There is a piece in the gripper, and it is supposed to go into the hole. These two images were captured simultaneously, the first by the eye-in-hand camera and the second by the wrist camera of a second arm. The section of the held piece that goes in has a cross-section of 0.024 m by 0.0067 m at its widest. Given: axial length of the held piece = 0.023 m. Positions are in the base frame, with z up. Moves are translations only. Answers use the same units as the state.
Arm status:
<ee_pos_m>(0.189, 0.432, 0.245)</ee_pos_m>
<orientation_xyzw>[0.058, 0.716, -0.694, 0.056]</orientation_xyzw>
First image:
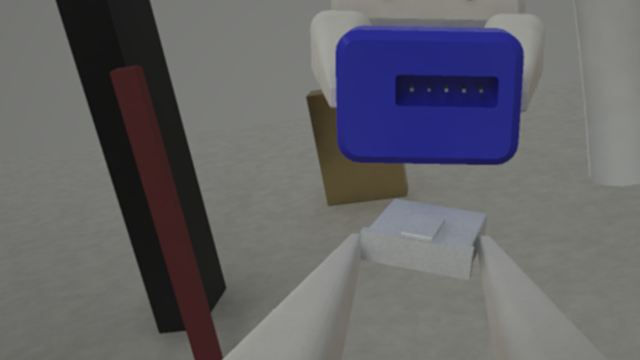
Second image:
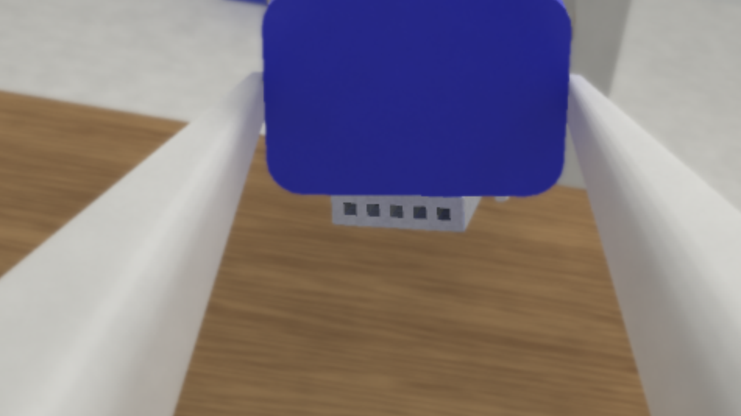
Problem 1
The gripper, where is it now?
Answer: (0.189, 0.432, 0.245)
